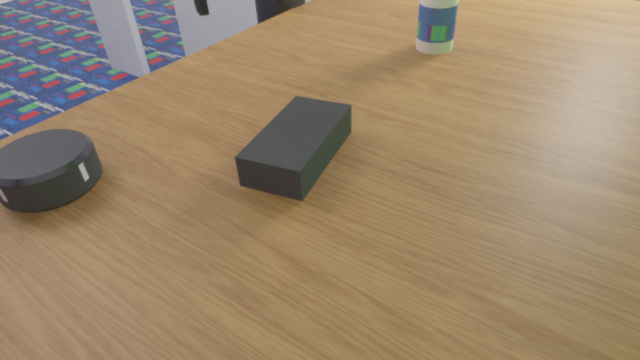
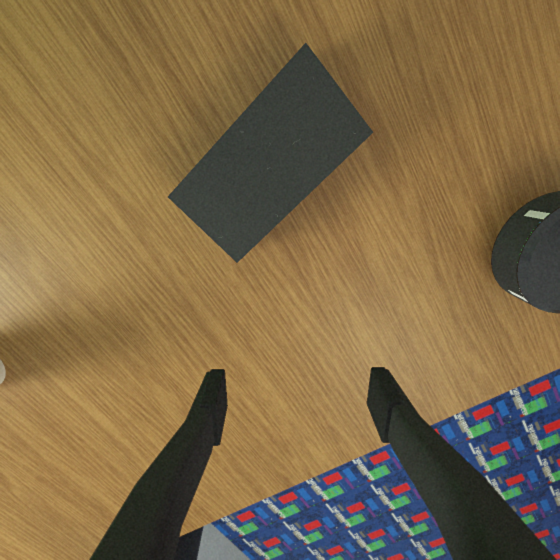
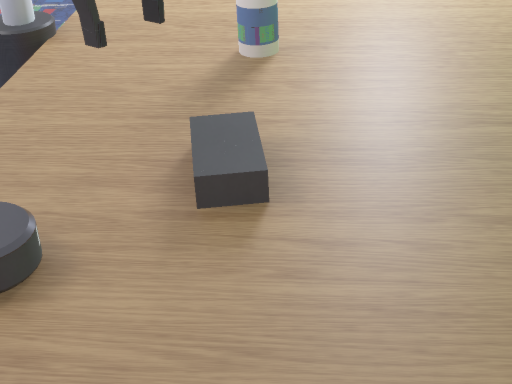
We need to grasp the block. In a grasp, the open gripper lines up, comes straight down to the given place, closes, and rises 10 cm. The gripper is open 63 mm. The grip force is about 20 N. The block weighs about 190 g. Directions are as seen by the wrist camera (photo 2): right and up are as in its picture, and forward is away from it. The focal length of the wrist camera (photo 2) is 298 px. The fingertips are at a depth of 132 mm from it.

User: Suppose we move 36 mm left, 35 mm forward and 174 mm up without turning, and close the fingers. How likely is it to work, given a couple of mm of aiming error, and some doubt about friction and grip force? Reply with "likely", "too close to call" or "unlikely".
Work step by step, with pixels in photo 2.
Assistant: Open fingertips: [173, 54] and [286, 54]
Their height above the table: 23 mm
Way in: a finger hits the block at [287, 70].
Answer: unlikely
